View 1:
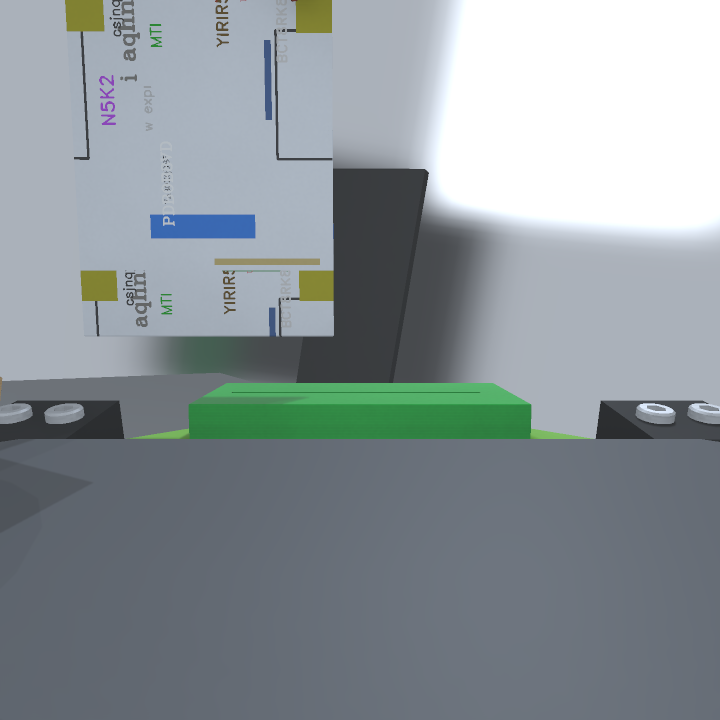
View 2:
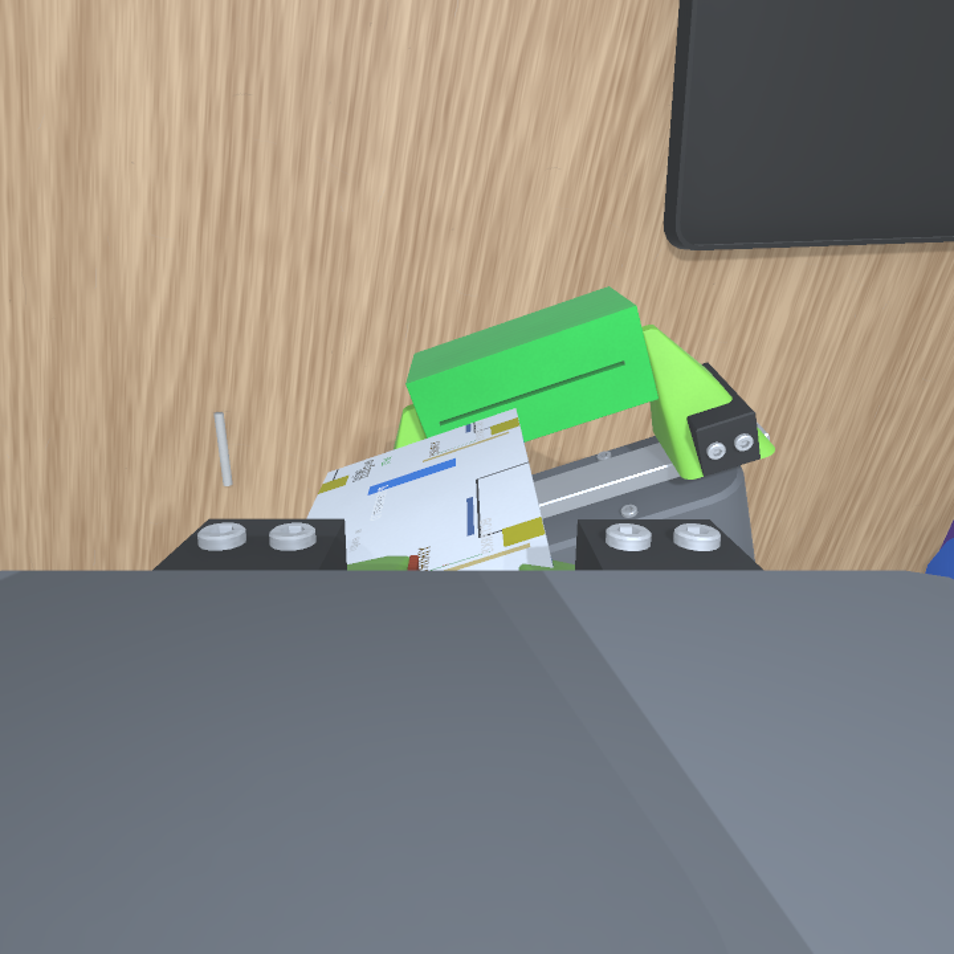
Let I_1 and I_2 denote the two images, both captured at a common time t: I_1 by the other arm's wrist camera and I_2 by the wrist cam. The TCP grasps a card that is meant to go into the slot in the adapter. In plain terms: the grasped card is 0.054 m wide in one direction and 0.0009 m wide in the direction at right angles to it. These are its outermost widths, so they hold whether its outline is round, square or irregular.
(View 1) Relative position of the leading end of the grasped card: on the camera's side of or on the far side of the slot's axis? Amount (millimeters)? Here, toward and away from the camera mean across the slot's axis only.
far side, 5.6 mm
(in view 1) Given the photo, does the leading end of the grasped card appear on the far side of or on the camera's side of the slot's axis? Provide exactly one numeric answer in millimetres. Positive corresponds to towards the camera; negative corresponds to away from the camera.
-5.6
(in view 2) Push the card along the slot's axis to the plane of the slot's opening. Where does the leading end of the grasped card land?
(423, 426)
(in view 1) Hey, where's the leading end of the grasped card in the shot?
(209, 336)
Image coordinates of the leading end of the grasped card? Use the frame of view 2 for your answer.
(420, 442)
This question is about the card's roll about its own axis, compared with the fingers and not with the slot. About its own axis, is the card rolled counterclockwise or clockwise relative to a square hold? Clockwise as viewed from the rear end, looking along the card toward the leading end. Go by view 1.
counterclockwise
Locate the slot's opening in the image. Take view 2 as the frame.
(530, 393)
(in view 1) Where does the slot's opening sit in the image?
(356, 392)
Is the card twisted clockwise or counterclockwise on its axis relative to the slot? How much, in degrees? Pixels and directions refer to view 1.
counterclockwise, 1 deg
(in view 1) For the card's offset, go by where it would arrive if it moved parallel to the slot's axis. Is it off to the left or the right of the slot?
left
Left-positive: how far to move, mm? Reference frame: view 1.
-31.4 mm
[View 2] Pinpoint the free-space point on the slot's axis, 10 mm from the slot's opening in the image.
(534, 404)
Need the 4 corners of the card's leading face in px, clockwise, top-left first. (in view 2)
(332, 470), (510, 409), (511, 412), (334, 473)
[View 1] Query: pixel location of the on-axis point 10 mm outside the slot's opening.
(356, 346)
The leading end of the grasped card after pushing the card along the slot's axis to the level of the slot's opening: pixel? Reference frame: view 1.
(211, 391)
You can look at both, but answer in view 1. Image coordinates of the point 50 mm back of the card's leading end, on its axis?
(202, 95)
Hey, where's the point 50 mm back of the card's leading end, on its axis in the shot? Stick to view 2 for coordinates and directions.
(406, 531)
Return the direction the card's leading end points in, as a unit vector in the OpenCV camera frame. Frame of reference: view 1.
[0.00, 0.99, 0.10]
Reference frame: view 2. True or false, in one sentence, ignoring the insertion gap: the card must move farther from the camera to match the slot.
False, it must not move farther from the camera.
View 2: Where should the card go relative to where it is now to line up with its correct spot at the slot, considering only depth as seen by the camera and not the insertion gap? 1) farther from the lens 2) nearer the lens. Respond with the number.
2
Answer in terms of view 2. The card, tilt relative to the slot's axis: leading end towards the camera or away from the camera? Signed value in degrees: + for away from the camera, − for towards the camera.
0
